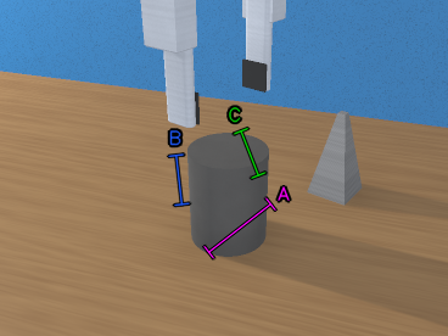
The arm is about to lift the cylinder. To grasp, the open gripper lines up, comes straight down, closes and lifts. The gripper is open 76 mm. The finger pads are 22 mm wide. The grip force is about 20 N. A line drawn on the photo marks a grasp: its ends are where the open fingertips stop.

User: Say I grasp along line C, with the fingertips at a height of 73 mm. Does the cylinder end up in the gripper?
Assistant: Yes
